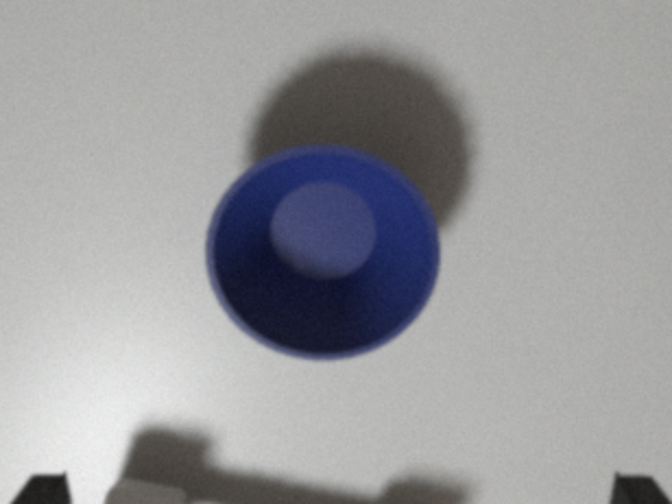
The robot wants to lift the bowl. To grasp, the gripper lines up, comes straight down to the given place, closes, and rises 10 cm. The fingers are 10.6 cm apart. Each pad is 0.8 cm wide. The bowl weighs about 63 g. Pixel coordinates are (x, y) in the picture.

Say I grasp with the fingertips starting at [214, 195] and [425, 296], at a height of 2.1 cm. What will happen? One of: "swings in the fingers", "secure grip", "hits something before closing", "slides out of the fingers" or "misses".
secure grip
